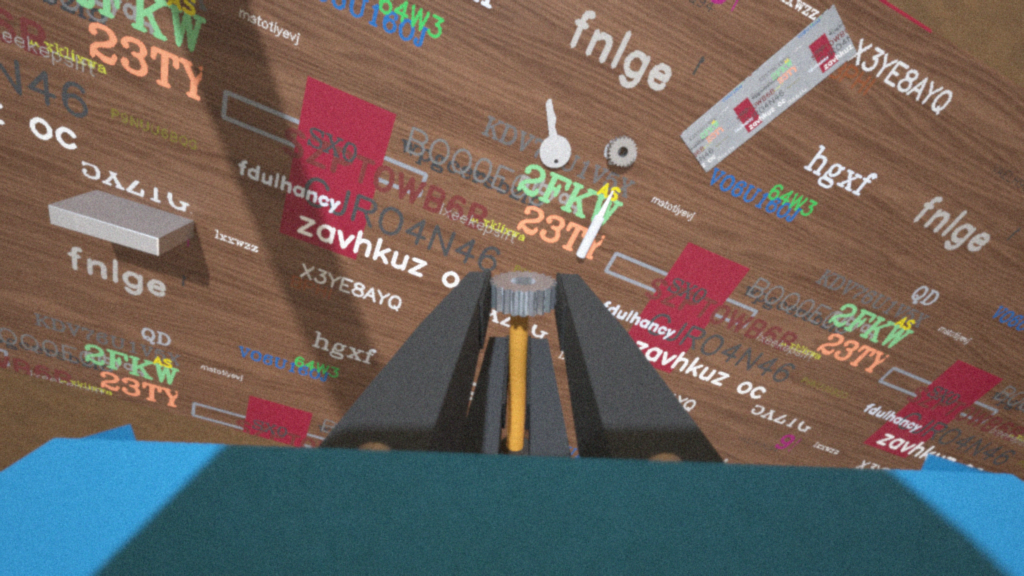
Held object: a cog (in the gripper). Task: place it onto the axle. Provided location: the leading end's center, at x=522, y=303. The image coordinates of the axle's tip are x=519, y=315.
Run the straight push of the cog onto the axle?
No. Shift the cog 1 mm left and 2 mm farther from the camera. Then guide it straight on.
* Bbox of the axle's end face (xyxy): [510, 311, 528, 319]
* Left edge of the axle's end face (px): x=510, y=314
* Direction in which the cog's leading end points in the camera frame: [-0.03, 0.94, 0.33]
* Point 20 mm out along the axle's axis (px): x=521, y=264
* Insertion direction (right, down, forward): [-0.03, 0.94, 0.33]

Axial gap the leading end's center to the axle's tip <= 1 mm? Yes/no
No
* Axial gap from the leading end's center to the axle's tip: 5 mm
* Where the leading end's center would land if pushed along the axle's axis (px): x=521, y=316
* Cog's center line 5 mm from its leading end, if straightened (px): x=522, y=291
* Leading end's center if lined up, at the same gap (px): x=519, y=302
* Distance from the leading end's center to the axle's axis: 2 mm
